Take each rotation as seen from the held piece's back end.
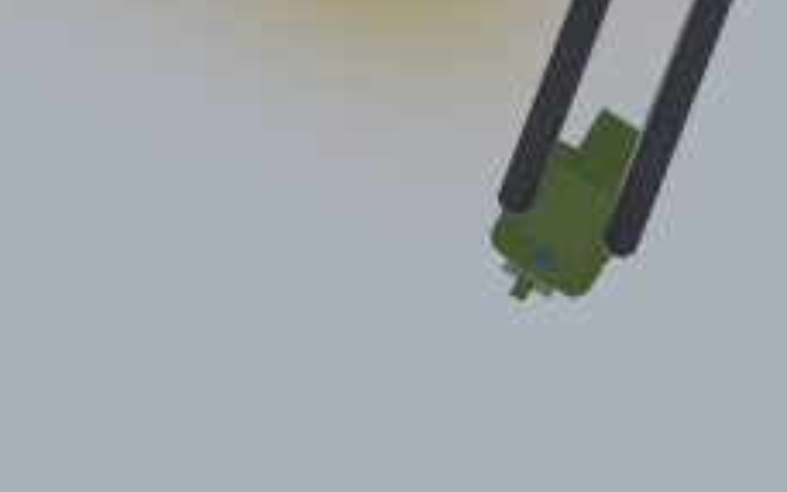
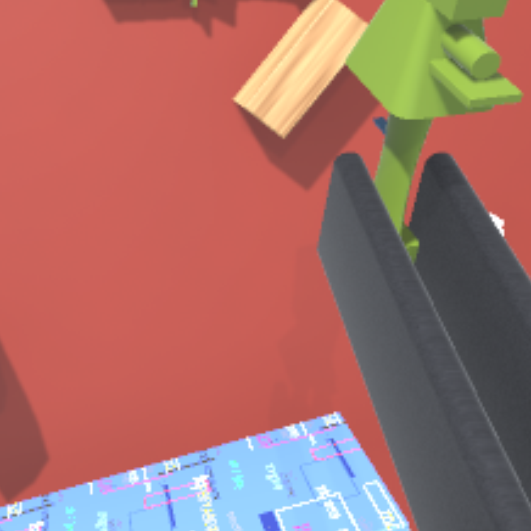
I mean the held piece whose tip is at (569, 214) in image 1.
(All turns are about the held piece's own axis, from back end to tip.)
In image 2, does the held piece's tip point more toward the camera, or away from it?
Away

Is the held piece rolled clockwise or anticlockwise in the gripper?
Anticlockwise
